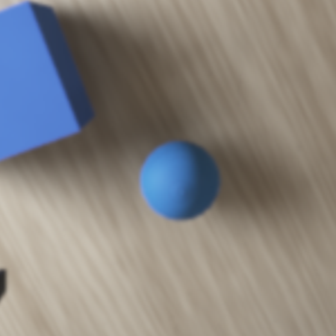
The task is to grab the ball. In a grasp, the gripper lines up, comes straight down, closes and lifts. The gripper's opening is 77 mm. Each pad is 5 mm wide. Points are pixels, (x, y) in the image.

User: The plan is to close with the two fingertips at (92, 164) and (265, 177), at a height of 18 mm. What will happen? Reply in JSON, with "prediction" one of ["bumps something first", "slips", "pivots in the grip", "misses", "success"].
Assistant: {"prediction": "success"}
